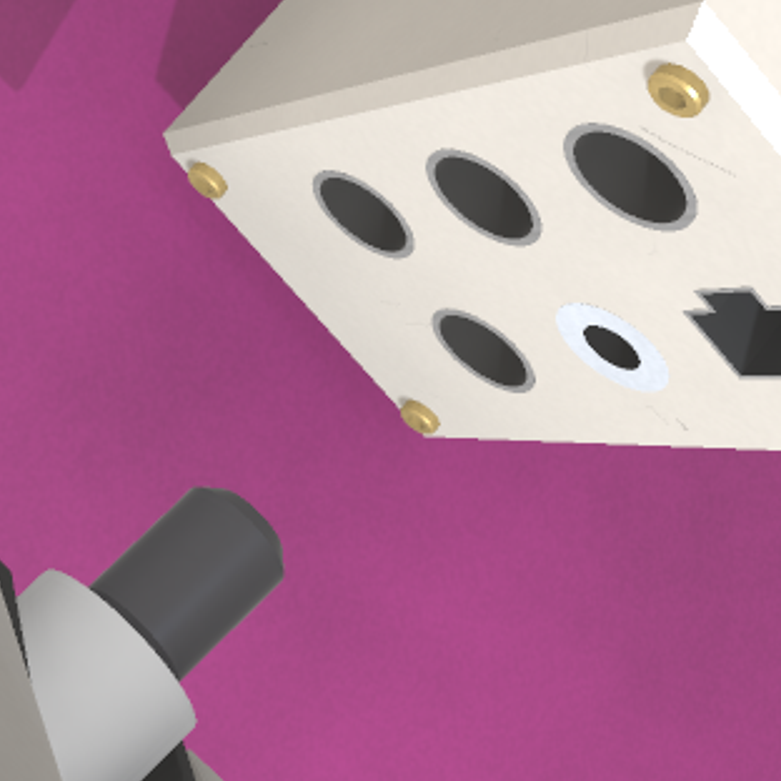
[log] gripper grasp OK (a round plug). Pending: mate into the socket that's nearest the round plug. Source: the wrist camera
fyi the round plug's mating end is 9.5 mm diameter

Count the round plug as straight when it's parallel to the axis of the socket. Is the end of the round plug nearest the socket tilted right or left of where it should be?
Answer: right
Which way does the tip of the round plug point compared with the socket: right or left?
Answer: Right
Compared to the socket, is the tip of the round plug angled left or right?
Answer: Right.
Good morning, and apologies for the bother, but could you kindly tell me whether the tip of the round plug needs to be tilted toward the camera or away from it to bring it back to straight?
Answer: Toward
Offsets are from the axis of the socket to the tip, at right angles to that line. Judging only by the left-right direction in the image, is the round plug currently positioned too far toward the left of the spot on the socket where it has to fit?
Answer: Yes
